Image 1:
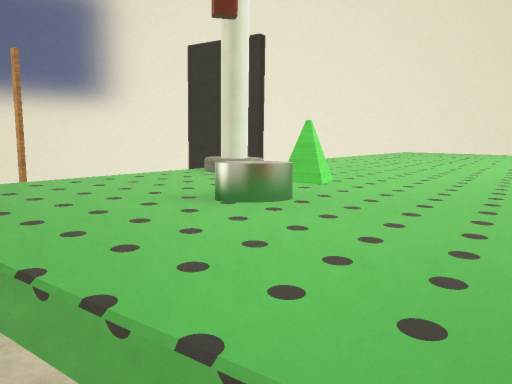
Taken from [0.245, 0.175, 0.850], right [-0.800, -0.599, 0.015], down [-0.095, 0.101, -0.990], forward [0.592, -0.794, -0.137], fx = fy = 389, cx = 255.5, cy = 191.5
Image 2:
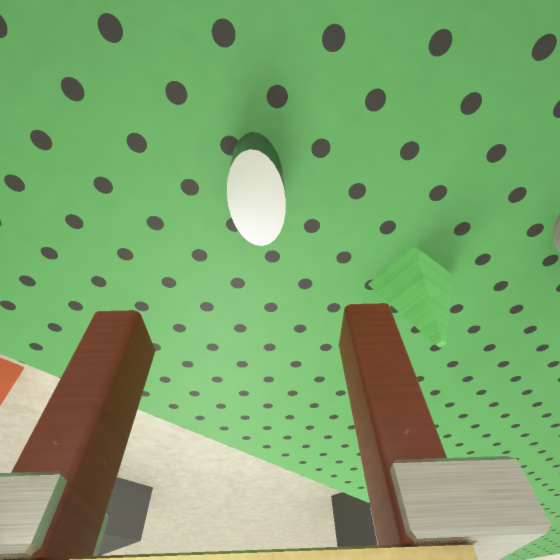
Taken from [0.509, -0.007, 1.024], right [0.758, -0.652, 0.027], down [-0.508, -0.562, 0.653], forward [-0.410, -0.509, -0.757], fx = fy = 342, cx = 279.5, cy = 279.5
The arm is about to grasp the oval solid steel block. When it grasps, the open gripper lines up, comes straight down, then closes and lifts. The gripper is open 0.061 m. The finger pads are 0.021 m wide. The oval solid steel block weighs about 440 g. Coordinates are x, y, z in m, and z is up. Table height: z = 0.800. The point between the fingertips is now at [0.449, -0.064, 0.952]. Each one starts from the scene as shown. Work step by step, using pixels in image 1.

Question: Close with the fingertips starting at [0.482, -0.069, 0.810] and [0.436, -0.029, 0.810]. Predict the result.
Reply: Open fingertips: [204, 182] and [213, 192]
Their height above the table: 0.010 m
Way in: clear.
The fingers overlap it by 0.020 m from their tips.
They meet a corner or a slope.
That's too steep for friction to hold.
Answer: It slips out as the fingers close.

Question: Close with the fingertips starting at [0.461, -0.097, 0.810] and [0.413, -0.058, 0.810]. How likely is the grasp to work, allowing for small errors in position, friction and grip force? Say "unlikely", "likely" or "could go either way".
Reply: Open fingertips: [244, 183] and [262, 192]
Their height above the table: 0.010 m
Way in: clear.
The fingers overlap it by 0.021 m from their tips.
Width at the pads: 0.035 m
Once gripped, the pads press on it head-on.
Weight: about 440 g
Center of mass: [254, 180], 0.002 m horizontally from the middle of where it's gripped
The pads can hold that.
Answer: likely

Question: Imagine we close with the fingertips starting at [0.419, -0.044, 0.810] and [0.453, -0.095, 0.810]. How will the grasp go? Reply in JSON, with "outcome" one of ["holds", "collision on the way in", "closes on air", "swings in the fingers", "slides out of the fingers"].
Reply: Open fingertips: [244, 193] and [249, 183]
Their height above the table: 0.010 m
Way in: clear.
The fingers overlap it by 0.020 m from their tips.
Width at the pads: 0.038 m
Once gripped, the pads press on it about 5° from head-on.
Weight: about 440 g
Center of mass: [254, 180], 0.006 m horizontally from the middle of where it's gripped
The pads can hold that.
Answer: {"outcome": "holds"}

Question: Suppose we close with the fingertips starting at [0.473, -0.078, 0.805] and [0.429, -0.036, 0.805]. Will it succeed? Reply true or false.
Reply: Open fingertips: [219, 188] and [226, 199]
Their height above the table: 0.005 m
Way in: clear.
The fingers overlap it by 0.025 m from their tips.
Width at the pads: 0.029 m
Once gripped, the pads press on it about 20° from head-on.
Weight: about 440 g
Center of mass: [254, 180], 0.025 m horizontally from the middle of where it's gripped
The pads can hold that.
Answer: true
